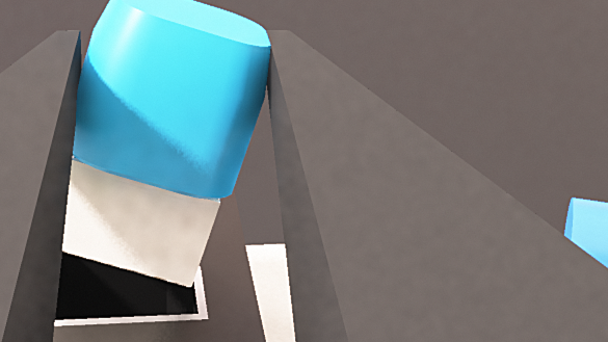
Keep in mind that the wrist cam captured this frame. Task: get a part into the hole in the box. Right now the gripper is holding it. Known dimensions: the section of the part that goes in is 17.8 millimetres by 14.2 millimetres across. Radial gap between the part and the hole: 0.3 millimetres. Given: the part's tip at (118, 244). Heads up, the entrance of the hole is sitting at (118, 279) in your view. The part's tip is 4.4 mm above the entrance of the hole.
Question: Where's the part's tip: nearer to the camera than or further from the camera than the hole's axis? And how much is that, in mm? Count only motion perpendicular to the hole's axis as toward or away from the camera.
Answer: 1 mm further

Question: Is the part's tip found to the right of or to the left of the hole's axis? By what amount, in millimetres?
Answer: 0 mm

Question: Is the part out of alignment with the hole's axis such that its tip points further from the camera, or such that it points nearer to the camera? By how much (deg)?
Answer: 12° nearer

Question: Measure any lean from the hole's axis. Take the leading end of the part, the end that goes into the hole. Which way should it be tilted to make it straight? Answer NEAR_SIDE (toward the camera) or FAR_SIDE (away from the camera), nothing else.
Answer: FAR_SIDE

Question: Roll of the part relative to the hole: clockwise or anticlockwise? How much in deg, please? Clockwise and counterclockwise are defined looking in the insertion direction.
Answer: 4° clockwise

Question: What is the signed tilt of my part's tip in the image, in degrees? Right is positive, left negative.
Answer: -18°

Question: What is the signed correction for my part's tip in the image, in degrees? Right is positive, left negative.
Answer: 18°

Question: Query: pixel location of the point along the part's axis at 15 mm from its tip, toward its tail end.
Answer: (155, 130)

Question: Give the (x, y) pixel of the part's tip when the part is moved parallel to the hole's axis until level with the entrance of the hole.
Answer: (118, 273)
